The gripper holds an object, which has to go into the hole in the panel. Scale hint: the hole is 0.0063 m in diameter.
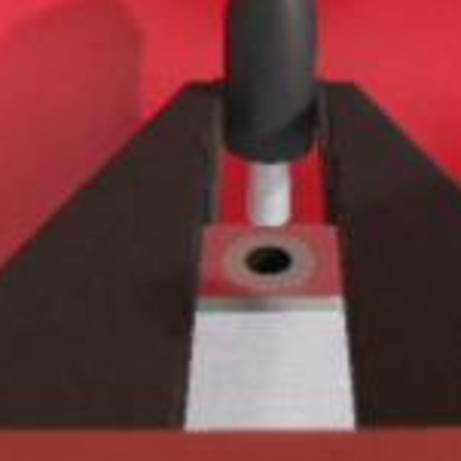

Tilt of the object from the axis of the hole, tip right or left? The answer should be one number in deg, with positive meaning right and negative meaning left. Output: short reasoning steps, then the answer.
Tip at (268, 220)
20 mm back along its center line: (269, 76)
If it were straight, that would be at (268, 79)
The difference has a component of 2.0 px right
At about 8.07 px/mm, that's 2.0 / 8.07 = 0.2 mm
Its tail end leans asin(0.2 / 20) = 1° that way, so its tip points left
So: -1
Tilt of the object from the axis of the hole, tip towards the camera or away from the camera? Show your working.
If it were straight, the object would be seen about 56° from end-on
It's seen about 60° from end-on
Its tail end leans 60 - 56 = 4° away from the camera, so its tip points towards the camera
So: Towards
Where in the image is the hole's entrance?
(268, 260)
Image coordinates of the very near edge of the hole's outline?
(268, 275)
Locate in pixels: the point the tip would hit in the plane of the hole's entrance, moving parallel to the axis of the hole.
(268, 261)
